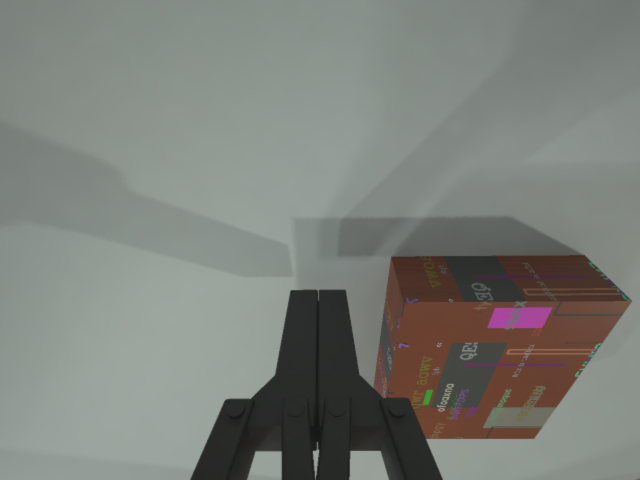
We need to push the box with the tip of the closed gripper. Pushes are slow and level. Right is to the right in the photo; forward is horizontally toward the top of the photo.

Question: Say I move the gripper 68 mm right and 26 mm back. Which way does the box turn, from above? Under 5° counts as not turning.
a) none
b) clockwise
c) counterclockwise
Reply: b

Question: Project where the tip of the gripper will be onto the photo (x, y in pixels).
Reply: [484, 349]

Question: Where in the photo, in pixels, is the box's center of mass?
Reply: [470, 357]
